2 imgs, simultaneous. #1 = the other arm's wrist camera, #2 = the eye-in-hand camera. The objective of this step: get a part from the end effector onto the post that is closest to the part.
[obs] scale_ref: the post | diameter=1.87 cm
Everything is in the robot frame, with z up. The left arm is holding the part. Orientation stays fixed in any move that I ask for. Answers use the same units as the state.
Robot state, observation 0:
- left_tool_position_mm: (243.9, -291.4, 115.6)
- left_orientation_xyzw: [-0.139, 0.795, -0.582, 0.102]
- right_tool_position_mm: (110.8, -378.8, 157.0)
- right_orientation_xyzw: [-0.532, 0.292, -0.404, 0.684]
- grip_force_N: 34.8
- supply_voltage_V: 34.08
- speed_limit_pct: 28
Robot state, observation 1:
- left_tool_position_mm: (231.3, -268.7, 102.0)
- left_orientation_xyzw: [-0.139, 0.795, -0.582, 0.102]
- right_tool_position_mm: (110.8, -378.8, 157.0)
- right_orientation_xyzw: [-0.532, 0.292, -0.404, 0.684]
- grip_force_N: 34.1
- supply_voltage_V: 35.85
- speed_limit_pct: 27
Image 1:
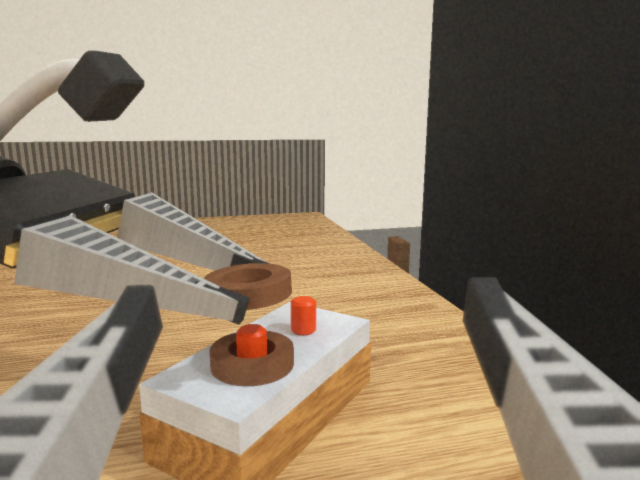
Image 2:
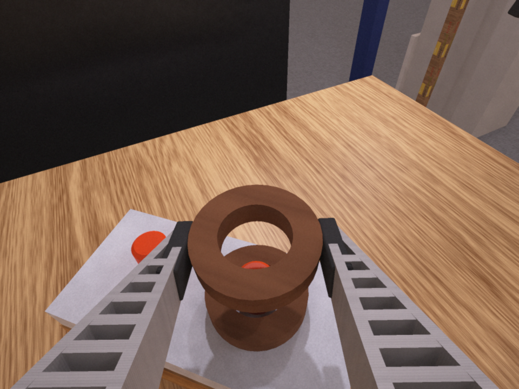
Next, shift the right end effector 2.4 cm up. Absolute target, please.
(110.8, -378.8, 181.0)
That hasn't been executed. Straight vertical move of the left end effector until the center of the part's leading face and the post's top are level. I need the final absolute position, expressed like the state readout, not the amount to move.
(231.3, -268.7, 79.3)
